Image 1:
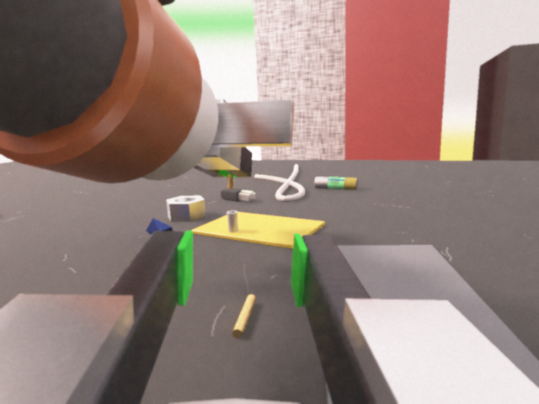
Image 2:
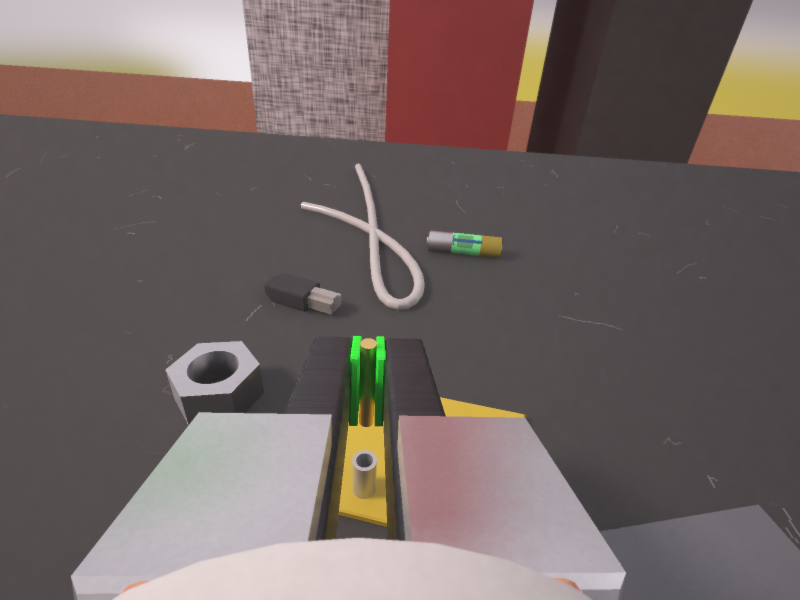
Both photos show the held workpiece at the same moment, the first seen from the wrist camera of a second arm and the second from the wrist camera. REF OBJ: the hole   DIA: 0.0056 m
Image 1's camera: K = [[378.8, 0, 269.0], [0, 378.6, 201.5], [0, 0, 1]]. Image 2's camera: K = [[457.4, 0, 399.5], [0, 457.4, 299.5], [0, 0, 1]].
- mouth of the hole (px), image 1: [232, 212]
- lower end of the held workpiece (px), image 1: [231, 188]
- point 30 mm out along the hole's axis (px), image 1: [229, 173]
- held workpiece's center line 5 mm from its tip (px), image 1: [230, 181]
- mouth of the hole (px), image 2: [364, 460]
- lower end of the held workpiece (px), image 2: [366, 421]
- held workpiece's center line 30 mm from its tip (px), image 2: [368, 346]
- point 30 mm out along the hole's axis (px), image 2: [365, 396]
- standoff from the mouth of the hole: 18.9 mm
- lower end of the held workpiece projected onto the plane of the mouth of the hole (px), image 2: [365, 460]
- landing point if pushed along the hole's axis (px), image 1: [232, 212]
